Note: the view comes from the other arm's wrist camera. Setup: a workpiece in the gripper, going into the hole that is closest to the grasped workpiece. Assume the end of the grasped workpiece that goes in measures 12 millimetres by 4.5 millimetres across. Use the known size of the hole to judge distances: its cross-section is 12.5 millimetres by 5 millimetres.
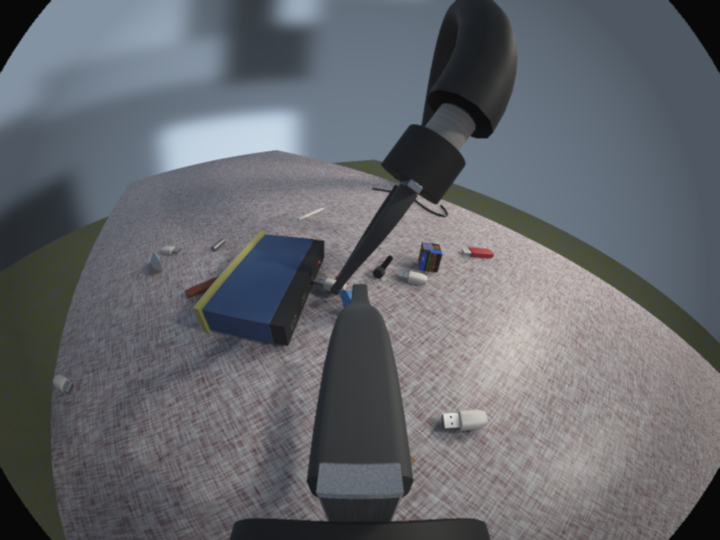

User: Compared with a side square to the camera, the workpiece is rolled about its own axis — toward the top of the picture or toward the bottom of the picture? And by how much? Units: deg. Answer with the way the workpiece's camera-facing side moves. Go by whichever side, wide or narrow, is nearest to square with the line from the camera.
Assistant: Unclear from this view: somewhere between 17 degrees down and 59 degrees down. I'd look again from closer, or from another side.
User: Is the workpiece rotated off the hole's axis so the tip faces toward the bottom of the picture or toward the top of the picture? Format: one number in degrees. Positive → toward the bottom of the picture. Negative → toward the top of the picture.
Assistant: -7
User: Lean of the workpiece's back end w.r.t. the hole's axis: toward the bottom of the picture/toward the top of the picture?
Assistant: down
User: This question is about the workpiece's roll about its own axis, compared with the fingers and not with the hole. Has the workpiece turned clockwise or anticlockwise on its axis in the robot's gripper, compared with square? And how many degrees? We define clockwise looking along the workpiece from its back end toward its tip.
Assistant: Hard to tell from this view: somewhere between 17 degrees clockwise and 25 degrees anticlockwise. I'd look again from closer, or from another side.
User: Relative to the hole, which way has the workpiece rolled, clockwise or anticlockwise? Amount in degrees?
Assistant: Unclear from this view: probably between 41 degrees clockwise and 1 degree anticlockwise. A closer look or another angle would help.
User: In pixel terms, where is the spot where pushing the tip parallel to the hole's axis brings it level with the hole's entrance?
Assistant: [312, 280]
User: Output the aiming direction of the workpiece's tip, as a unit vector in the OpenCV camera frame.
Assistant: [-0.97, -0.23, 0.09]
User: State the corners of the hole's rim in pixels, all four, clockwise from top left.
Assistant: [312, 274], [313, 278], [310, 285], [309, 281]
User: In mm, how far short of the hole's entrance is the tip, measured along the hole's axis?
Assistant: 2.3 mm
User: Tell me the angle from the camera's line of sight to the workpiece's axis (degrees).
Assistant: 75 degrees
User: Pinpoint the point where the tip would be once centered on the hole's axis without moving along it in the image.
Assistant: [313, 280]
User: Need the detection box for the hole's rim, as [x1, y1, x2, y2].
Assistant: [309, 274, 313, 285]
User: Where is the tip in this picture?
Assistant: [314, 280]
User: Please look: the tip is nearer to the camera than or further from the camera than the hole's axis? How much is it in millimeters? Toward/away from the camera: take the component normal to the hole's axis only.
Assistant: Hard to tell from this view: somewhere between 4.0 mm nearer and 15.0 mm further. A closer look or another angle would help.
